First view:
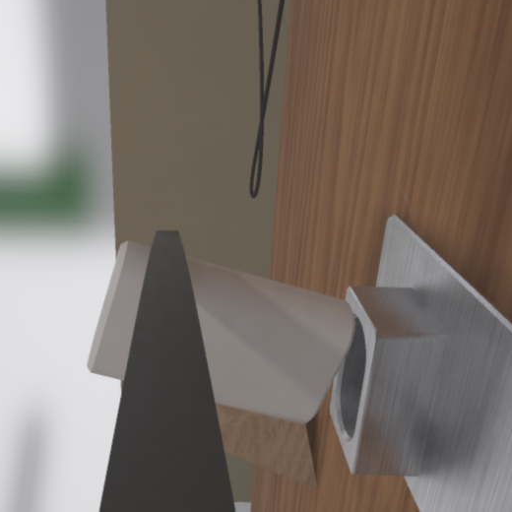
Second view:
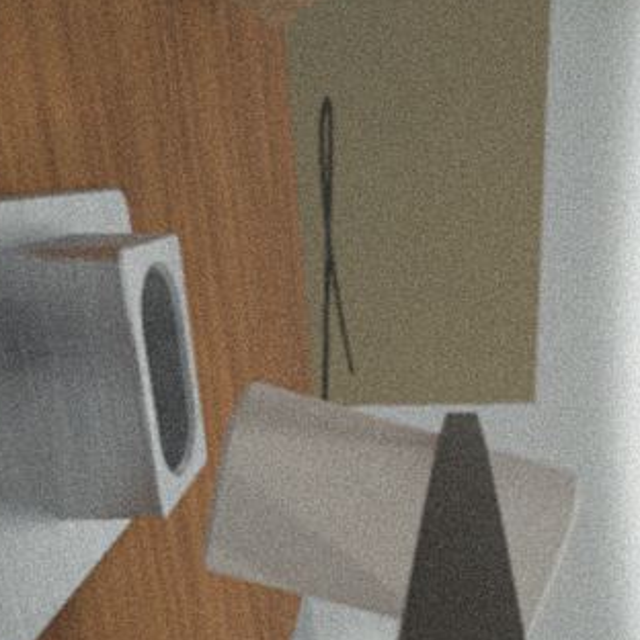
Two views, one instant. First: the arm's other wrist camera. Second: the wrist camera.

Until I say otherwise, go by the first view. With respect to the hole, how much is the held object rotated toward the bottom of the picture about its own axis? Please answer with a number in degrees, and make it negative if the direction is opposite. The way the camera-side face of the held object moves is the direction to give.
-1
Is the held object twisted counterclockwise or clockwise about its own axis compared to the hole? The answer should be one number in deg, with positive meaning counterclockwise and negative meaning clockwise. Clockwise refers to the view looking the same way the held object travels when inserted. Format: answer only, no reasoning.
1
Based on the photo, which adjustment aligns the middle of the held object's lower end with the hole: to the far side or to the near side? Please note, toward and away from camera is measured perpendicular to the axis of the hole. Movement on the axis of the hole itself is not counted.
Far side
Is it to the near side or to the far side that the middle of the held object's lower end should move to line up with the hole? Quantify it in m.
Far side, 0.0188 m
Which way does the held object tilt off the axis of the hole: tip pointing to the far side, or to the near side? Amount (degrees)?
Far side, 12°
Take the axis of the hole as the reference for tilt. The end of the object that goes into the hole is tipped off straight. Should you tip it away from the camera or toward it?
toward
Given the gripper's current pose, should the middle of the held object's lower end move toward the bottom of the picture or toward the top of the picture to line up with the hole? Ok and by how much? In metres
Down, 0.0034 m
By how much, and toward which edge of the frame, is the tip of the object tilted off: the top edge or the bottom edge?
12° toward the bottom edge
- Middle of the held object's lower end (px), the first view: (325, 363)
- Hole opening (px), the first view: (349, 378)
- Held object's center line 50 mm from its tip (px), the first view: (121, 310)
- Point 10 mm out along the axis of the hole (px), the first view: (312, 377)
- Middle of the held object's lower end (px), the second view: (226, 476)
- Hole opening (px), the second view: (171, 371)
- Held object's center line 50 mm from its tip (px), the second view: (524, 556)
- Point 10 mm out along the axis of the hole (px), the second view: (231, 371)
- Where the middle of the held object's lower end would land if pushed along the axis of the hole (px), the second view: (155, 477)
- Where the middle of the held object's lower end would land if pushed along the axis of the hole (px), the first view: (372, 365)
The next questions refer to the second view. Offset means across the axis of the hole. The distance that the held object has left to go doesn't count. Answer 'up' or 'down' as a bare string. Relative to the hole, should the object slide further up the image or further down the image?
up
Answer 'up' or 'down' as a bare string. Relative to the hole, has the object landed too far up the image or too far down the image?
down
